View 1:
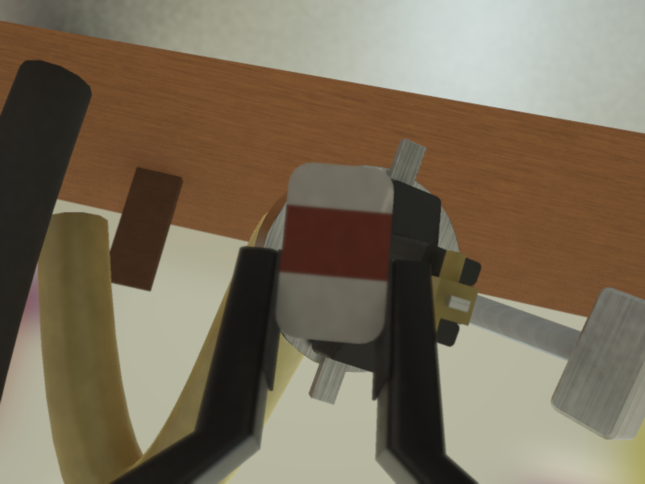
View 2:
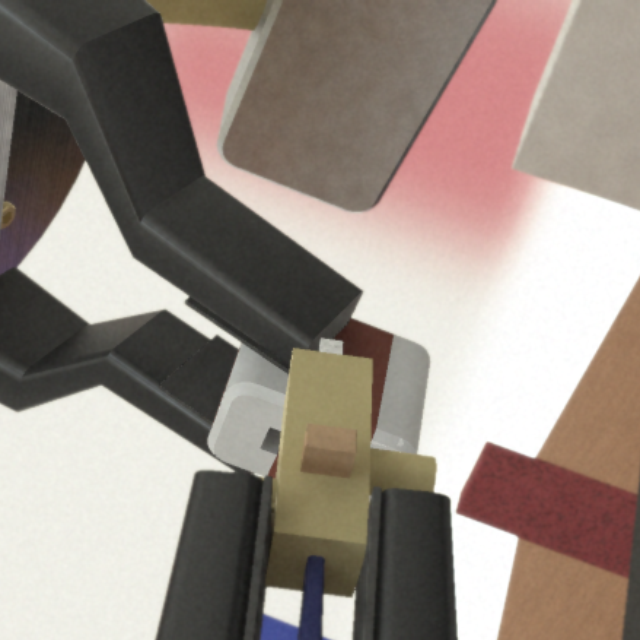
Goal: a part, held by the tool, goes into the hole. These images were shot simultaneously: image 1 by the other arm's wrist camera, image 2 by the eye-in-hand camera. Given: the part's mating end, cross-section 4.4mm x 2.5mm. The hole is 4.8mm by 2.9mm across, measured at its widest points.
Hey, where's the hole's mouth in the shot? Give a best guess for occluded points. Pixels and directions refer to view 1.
(332, 291)
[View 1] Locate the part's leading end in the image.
(459, 303)
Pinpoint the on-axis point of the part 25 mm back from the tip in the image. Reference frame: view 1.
(437, 294)
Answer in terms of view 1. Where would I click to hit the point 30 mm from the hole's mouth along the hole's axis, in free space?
(330, 297)
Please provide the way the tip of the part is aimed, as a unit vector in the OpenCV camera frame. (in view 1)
[-0.02, -0.02, -1.00]
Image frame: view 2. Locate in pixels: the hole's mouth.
(274, 441)
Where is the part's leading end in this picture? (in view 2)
(329, 353)
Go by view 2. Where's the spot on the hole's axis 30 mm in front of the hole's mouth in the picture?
(224, 618)
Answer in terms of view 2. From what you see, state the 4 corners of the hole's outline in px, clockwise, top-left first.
(269, 427), (289, 434), (279, 455), (259, 448)
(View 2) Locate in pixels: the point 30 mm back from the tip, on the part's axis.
(314, 571)
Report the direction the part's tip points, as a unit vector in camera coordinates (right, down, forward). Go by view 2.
[0.08, -0.73, 0.68]
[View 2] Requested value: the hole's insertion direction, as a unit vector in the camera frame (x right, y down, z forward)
[0.19, -0.70, 0.69]
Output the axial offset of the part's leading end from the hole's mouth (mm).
10 mm
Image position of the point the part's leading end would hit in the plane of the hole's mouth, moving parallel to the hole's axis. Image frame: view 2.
(342, 299)
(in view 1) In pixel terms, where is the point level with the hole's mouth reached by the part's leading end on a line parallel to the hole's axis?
(472, 302)
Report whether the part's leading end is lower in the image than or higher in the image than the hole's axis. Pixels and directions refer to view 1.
Lower
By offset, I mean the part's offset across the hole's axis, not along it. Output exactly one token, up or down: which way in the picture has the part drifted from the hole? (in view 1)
down
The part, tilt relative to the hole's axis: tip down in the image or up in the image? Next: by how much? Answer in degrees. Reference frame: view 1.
Down, 7°
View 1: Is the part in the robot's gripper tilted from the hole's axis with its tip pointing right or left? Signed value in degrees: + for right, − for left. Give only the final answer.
-1
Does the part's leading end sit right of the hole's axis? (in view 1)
Yes
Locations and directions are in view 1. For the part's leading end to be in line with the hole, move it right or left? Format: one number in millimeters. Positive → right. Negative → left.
-27
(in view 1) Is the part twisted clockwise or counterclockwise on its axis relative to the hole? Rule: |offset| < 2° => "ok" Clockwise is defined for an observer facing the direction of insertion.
Counterclockwise
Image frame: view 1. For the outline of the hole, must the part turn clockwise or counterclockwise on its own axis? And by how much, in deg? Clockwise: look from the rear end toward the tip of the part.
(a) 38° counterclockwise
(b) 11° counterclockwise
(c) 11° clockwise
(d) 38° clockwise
c
